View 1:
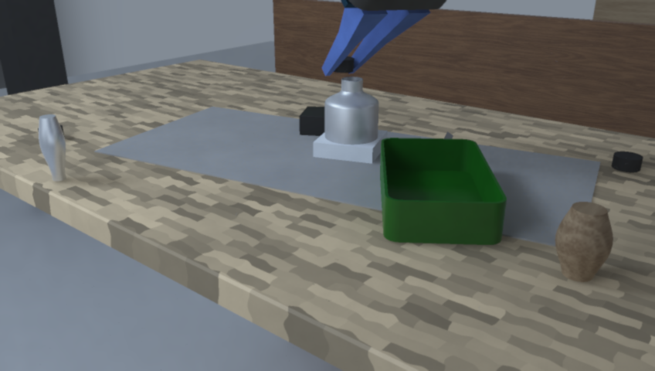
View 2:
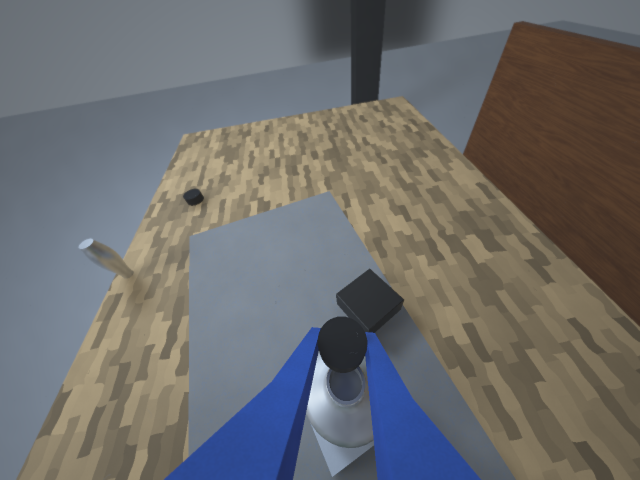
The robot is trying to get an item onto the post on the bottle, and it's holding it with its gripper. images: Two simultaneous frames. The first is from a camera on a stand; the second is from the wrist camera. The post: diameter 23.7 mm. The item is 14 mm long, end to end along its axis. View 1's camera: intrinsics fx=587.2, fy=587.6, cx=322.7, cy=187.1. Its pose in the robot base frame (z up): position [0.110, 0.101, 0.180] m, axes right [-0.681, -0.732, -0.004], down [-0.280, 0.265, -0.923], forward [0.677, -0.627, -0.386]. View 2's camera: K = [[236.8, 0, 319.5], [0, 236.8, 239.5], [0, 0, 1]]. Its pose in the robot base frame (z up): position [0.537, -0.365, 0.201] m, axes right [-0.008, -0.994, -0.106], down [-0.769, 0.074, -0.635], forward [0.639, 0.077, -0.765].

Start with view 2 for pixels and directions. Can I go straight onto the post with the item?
No. Tilt the item's top 3 degrees to the left and 3 degrees toward the top of the picture, pivoting on its leading end. Shift the item 0.9 mm to the right and 17.2 mm toward the bottom of the picture. Then slide it straight on.
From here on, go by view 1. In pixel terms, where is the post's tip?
(352, 78)
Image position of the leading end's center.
(340, 70)
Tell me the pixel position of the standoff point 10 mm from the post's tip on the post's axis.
(352, 69)
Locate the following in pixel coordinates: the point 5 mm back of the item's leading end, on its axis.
(341, 65)
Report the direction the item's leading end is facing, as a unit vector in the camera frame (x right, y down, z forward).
[-0.06, 0.92, 0.39]
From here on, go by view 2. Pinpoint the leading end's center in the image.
(341, 347)
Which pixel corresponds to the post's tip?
(345, 381)
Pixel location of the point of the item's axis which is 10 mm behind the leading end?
(342, 342)
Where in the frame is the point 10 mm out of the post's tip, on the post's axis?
(345, 378)
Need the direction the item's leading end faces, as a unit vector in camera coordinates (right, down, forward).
[0.06, 0.60, 0.80]
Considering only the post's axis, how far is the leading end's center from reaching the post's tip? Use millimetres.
7.0 mm
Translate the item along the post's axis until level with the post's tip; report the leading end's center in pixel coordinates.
(342, 350)
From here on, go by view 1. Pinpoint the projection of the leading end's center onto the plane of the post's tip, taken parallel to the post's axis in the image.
(340, 76)
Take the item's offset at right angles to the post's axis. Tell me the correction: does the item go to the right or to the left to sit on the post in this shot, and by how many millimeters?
To the right, 12.7 millimeters
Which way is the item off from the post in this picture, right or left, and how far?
Left, 12.7 mm
